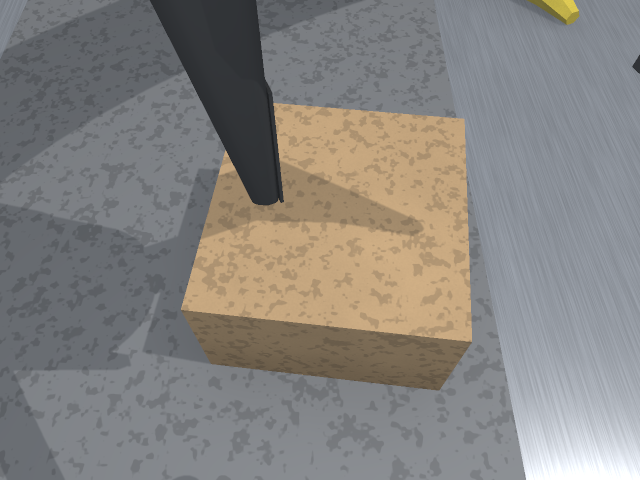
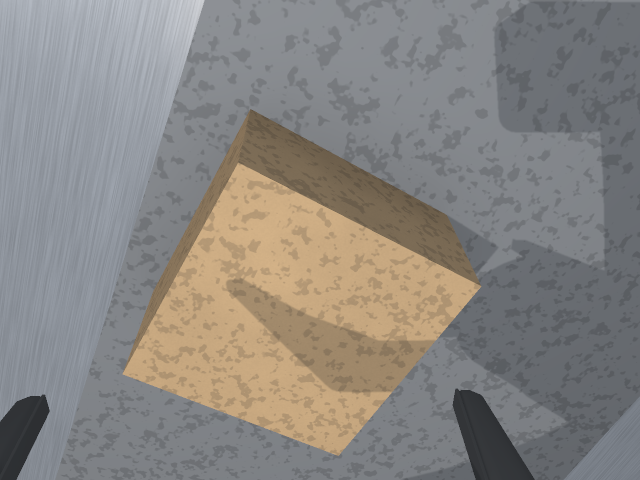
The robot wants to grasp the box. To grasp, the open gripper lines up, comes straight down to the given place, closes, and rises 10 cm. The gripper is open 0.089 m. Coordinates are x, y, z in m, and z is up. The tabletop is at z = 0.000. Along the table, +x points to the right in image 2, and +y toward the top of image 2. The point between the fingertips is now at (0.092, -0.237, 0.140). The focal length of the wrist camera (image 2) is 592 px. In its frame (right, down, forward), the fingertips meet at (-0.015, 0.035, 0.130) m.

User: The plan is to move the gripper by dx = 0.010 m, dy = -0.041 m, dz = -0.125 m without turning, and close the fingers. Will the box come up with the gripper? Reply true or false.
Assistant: false

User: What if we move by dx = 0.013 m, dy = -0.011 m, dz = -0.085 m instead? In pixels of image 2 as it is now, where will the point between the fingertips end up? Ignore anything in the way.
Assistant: (306, 247)

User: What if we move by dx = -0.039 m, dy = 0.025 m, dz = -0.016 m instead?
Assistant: (75, 268)

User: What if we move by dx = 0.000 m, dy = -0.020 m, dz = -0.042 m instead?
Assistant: (266, 347)

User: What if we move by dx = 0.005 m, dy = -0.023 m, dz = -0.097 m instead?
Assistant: (286, 257)
